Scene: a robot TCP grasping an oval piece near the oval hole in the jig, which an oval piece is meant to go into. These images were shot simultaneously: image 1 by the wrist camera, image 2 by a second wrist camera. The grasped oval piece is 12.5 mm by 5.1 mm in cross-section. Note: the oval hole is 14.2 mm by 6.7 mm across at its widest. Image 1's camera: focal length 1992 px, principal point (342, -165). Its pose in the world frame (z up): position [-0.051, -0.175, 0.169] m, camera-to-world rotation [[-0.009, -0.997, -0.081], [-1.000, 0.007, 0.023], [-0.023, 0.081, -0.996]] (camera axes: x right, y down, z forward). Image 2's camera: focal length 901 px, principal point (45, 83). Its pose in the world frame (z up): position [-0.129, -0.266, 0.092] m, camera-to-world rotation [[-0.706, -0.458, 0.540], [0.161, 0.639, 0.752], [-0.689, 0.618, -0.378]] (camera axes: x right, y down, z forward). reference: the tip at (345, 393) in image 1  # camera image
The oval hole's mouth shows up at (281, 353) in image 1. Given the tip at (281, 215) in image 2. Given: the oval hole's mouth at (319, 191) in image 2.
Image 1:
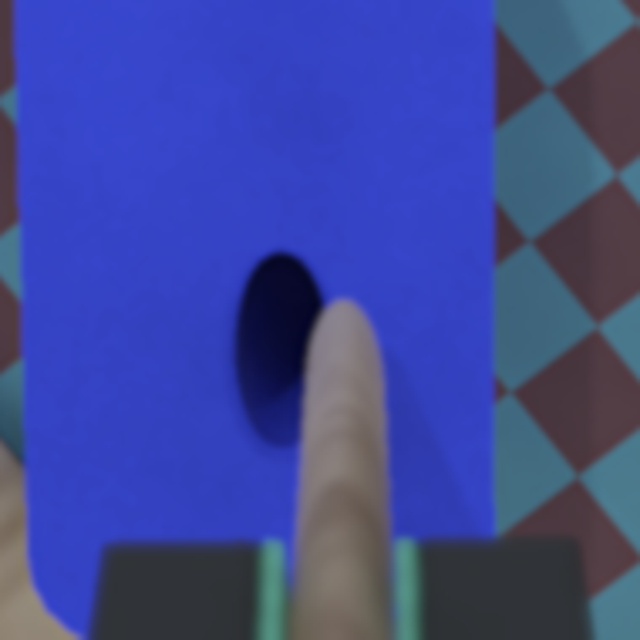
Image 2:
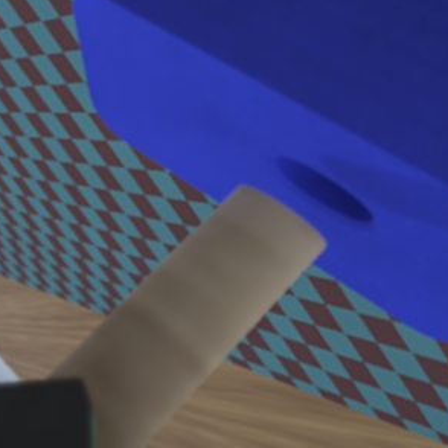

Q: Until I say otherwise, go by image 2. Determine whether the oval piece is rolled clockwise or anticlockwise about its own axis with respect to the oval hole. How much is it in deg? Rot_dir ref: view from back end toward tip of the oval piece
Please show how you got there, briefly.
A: Across its tip, its midline runs from (239, 187) to (325, 244)
Matched to the oval hole, that would run from (239, 187) to (325, 245)
So it's rolled about 1° anticlockwise
=> anticlockwise, 1°
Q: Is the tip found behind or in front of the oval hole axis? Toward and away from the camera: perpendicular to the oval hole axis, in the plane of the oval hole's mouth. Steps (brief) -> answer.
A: Image 2: tip at (281, 215), oval hole at (319, 191)
Image 1: tip at (345, 393), oval hole at (281, 353)
Let g be the gap along the axis, d the offset away from image 2's camera, and s the offset to the right in image 2
s ≈ -1.5 mm
In image 2 it looks 5.0 mm out along the axis: 0.87 g + 0.49 d = 5.0
In image 1 it looks 4.5 mm across the axis (right is positive): -0.99 d - 0.14 s = 4.5
Solving: g = 8.2 mm, d = -4.3 mm
=> in front
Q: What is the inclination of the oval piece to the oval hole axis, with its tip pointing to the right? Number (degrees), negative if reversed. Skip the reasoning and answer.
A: 2
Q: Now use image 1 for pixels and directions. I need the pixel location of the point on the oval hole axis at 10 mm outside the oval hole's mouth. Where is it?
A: (273, 406)
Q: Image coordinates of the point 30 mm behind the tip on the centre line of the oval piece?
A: (343, 588)
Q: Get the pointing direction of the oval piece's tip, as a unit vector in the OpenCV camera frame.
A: [0.00, -0.05, 1.00]
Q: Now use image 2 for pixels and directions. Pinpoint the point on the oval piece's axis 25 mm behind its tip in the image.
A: (137, 365)
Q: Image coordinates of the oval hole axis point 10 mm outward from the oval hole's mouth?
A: (271, 246)
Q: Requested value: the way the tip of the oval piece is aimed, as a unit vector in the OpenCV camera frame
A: [0.72, -0.59, 0.37]
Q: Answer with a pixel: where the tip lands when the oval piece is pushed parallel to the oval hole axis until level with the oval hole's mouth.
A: (320, 170)
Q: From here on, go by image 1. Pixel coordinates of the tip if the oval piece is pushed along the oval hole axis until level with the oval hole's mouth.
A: (347, 351)
